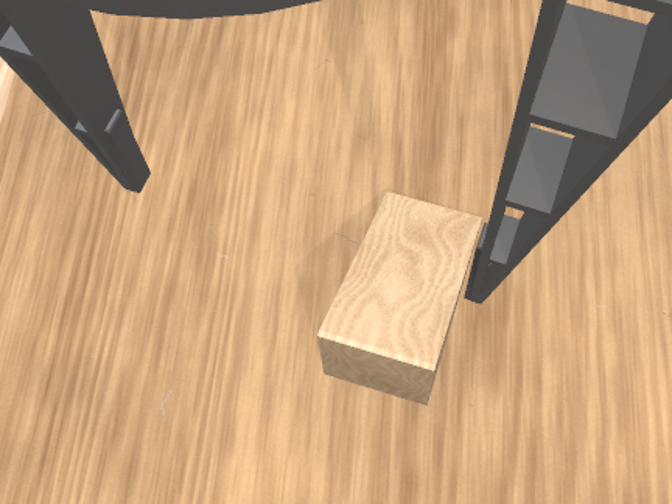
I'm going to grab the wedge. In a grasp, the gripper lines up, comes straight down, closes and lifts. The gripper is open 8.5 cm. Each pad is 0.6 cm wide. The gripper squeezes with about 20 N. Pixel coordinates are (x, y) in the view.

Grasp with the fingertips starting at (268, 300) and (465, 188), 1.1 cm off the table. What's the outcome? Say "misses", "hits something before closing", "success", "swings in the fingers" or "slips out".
slips out
